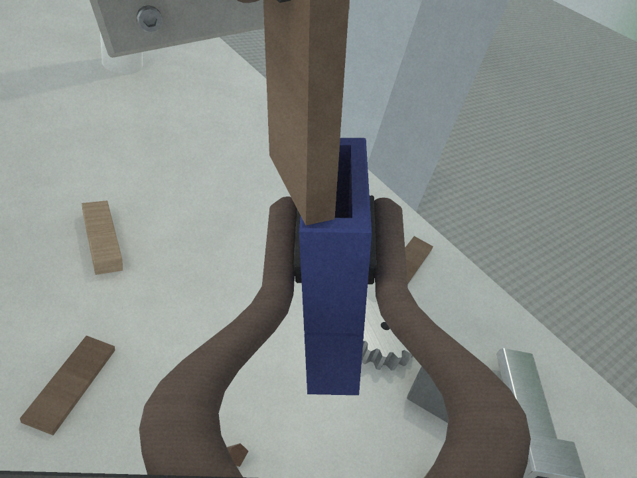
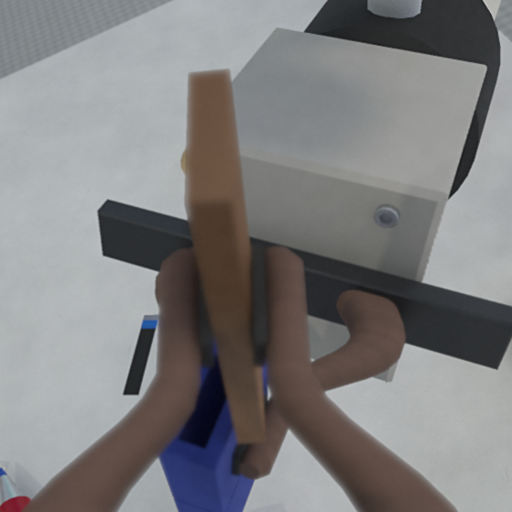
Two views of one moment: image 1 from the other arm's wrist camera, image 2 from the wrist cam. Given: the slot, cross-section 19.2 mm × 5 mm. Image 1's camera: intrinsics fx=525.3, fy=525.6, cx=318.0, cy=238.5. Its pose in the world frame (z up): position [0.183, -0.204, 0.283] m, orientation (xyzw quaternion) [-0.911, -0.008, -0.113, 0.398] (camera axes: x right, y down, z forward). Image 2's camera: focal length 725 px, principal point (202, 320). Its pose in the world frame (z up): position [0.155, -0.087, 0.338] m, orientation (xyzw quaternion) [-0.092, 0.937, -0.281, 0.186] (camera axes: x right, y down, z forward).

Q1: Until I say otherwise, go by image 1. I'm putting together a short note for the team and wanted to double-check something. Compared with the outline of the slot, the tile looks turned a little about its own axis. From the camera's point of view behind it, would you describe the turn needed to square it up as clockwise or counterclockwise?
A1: Clockwise
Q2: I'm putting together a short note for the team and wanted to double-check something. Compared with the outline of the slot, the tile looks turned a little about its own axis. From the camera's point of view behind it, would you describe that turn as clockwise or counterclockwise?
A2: Counterclockwise
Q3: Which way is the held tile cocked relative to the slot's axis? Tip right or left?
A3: Left
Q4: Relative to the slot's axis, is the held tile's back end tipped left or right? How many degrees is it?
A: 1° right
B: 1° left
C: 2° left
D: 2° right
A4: D
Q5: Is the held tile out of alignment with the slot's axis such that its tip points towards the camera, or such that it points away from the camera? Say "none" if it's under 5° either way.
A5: none
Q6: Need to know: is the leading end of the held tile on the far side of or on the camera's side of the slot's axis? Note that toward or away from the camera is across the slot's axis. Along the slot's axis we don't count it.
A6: Camera's side
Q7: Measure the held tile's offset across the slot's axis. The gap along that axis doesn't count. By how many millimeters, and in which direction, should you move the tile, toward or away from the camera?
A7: 2 mm away from the camera
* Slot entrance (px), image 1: (336, 178)
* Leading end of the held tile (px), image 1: (299, 186)
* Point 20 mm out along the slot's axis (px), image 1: (337, 57)
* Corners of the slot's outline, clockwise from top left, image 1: (322, 144), (350, 145), (352, 218), (318, 217)
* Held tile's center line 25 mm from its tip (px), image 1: (300, 24)
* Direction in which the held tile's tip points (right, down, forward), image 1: [-0.03, 0.73, 0.68]
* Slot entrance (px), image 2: (213, 394)
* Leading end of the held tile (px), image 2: (249, 391)
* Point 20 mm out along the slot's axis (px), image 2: (203, 332)
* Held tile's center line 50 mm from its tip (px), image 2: (217, 186)
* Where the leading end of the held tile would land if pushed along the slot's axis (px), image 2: (249, 392)
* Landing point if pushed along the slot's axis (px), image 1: (299, 187)
